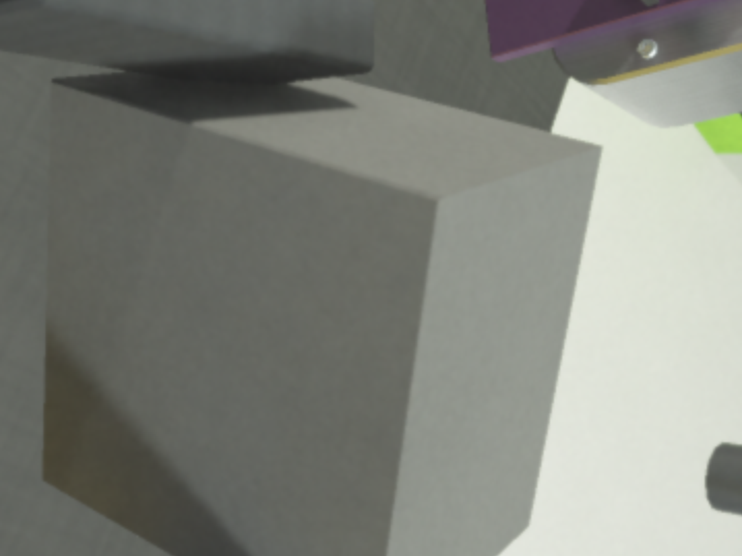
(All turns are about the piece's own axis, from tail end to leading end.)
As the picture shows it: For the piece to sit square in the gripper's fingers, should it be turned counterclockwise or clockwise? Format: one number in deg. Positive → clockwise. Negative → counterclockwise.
-16
